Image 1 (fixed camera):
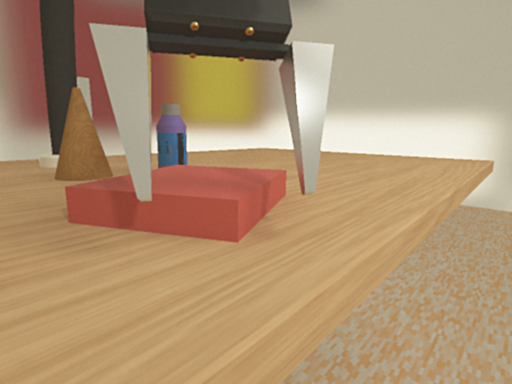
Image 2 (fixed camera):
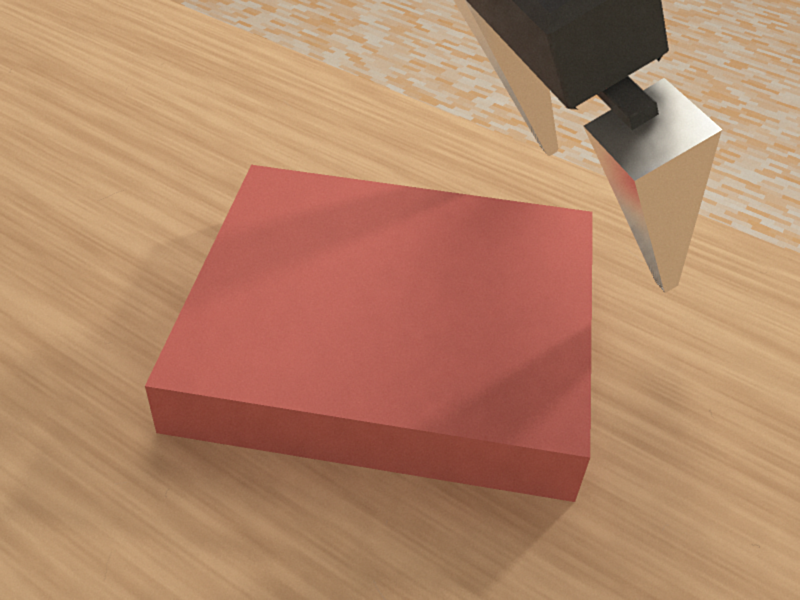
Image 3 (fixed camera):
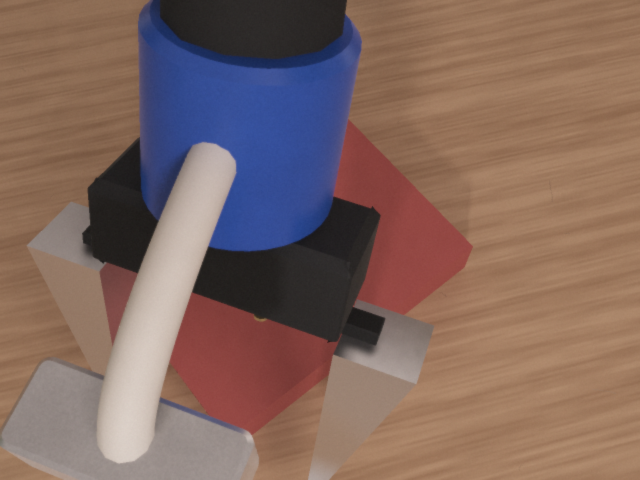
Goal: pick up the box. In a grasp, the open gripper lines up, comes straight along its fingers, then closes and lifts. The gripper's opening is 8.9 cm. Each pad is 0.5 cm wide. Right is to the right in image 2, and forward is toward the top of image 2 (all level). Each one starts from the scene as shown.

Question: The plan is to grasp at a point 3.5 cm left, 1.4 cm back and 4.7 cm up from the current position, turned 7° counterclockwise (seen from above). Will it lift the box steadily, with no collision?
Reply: No.

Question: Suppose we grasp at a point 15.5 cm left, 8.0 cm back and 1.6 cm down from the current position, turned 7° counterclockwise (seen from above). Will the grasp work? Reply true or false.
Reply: false
